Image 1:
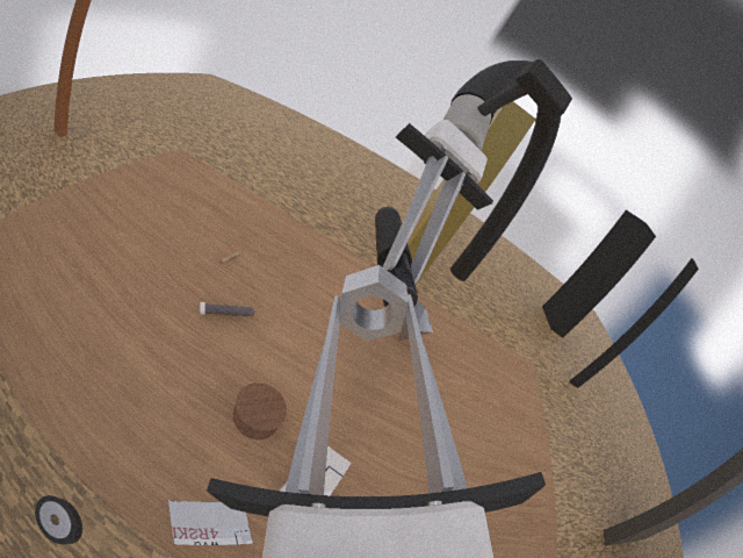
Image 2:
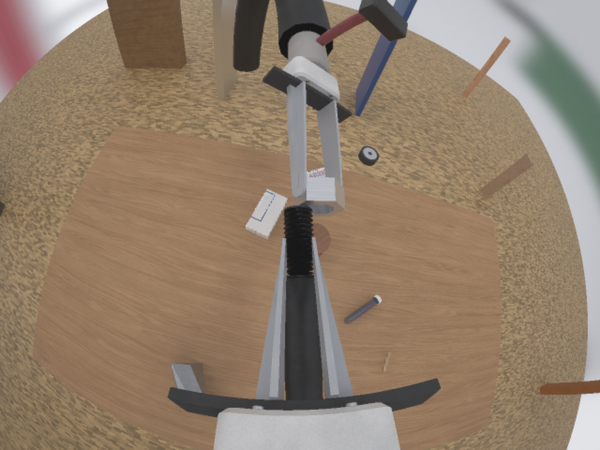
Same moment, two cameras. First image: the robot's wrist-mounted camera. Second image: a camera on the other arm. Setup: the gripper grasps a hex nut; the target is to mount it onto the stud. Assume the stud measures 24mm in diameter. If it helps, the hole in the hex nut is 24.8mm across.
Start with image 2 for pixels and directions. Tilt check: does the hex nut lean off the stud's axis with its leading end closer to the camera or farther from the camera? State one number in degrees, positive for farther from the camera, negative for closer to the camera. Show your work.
Leading end at [319, 209]
20 mm back along its center line: [319, 187]
If it were straight, that would be at [317, 187]
The difference has a component of 0.2 px farther from the camera
At about 0.47 px/mm, that's 0.2 / 0.47 = 0.4 mm
Its tail end leans asin(0.4 / 20) = 1° that way, so its leading end points closer to the camera
Final answer: -1

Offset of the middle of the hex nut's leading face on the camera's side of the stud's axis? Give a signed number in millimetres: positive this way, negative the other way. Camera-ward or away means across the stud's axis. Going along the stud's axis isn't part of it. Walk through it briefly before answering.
Image 2: leading end at [319, 209], stud at [298, 209]
Image 1: leading end at [373, 294], stud at [400, 300]
Let g be the gap along the axis, d the offset away from image 2's camera, and s the offset to the right in image 2
s ≈ 17.5 mm
In image 2 it looks -0.4 mm out along the axis: 0.95 g - 0.32 d + 0.02 s = -0.4
In image 1 it looks -16.7 mm across the axis (right is positive): -0.78 d - 0.62 s = -16.7
Solving: g = 1.7 mm, d = 7.5 mm
Final answer: -7.5
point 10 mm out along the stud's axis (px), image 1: [402, 309]
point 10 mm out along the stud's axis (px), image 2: [297, 198]
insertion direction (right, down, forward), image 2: [0.03, 0.96, -0.29]
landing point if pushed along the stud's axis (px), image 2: [319, 211]
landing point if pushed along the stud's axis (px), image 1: [373, 293]

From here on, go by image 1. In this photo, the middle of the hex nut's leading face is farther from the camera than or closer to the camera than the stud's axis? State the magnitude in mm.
7.8 mm closer

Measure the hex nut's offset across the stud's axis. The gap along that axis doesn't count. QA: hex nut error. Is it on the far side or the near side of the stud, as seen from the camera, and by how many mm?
Near side, 7.8 mm
